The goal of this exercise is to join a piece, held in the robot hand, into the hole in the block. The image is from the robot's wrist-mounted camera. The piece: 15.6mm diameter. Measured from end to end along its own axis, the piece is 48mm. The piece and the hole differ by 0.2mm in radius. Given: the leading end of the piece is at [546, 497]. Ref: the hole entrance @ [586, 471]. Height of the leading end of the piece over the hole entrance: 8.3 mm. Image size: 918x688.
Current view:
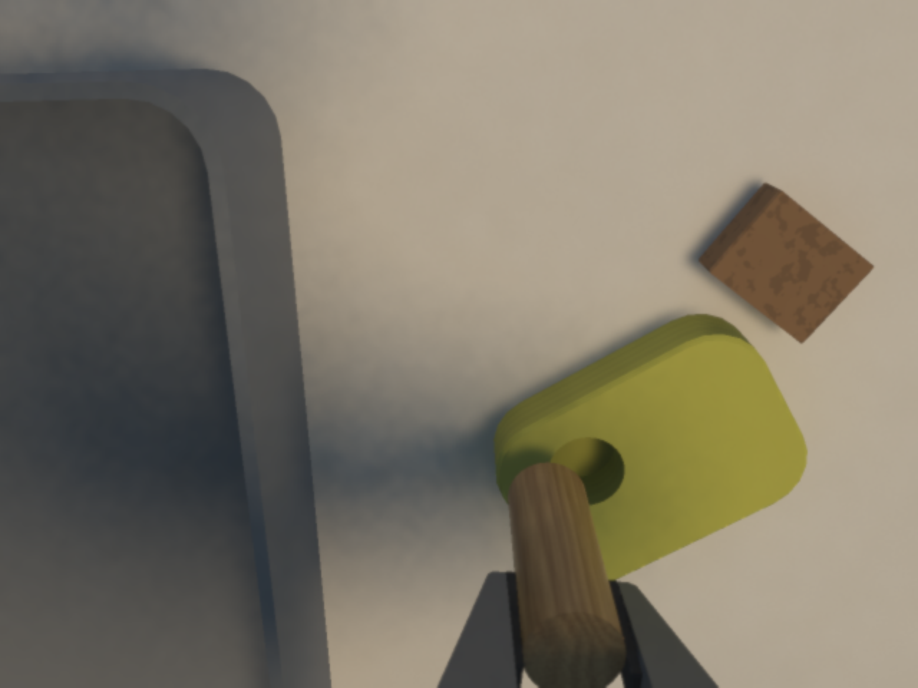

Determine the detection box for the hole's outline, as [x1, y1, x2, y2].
[548, 437, 624, 505]
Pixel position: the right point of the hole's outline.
[624, 464]
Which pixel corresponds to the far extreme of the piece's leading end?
[554, 530]
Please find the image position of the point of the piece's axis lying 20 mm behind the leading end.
[556, 552]
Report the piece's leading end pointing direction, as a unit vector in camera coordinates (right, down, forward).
[0.01, -0.35, 0.94]
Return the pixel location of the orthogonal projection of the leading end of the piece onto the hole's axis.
[591, 491]
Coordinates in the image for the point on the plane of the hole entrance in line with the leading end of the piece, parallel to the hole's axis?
[543, 477]
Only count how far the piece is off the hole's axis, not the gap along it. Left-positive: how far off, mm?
9 mm
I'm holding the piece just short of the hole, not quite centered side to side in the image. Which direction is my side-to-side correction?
Rightward.
